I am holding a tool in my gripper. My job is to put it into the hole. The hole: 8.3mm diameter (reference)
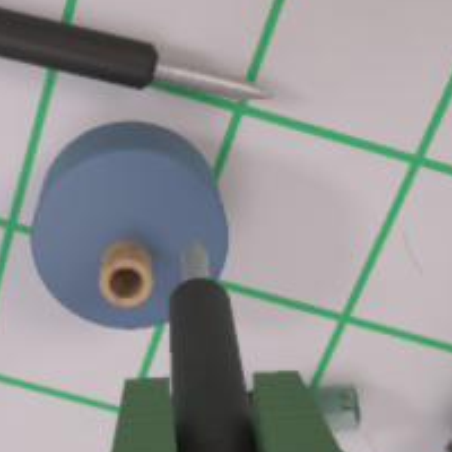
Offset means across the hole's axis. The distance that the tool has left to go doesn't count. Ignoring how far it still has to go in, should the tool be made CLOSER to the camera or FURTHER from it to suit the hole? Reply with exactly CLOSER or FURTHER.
FURTHER
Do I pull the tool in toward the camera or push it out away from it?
Push it out away from the camera, 13.9 mm.
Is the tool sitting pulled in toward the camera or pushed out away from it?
Pulled in toward the camera, 13.9 mm.
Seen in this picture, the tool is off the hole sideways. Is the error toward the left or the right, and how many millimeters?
Toward the right, 15.7 mm
